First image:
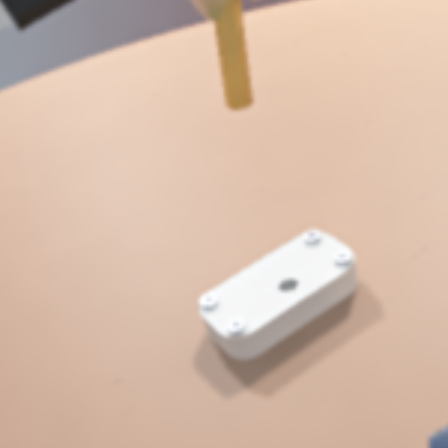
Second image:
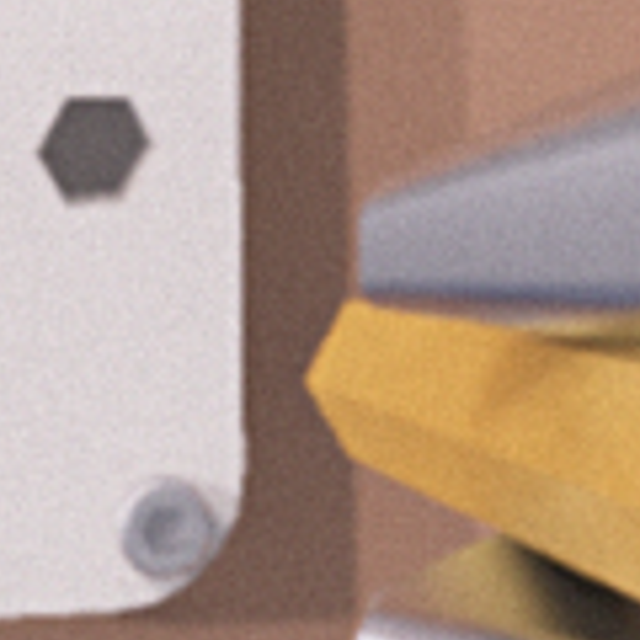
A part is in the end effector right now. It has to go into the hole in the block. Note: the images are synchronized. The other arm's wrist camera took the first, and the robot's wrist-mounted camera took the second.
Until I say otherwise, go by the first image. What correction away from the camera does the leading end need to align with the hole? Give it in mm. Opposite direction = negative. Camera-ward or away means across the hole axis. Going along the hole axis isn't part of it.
7.4
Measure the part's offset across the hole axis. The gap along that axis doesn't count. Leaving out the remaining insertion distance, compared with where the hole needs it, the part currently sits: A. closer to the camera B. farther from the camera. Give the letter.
A
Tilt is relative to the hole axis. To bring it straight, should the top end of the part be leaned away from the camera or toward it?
Lean it 2 degrees toward the camera.
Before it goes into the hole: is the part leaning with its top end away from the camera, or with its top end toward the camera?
away
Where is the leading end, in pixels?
(240, 106)
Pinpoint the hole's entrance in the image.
(288, 285)
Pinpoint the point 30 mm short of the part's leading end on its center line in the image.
(226, 8)
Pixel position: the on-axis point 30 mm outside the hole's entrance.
(270, 219)
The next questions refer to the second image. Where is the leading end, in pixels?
(388, 377)
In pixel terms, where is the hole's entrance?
(97, 151)
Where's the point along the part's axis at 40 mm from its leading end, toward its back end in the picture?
(595, 443)
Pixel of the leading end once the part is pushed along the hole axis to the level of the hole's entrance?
(191, 199)
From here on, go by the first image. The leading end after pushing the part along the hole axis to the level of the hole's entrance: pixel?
(290, 298)
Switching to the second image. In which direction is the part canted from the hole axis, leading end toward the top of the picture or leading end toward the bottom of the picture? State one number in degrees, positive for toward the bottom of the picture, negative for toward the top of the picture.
6
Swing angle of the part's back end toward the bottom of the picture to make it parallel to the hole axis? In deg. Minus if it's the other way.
6
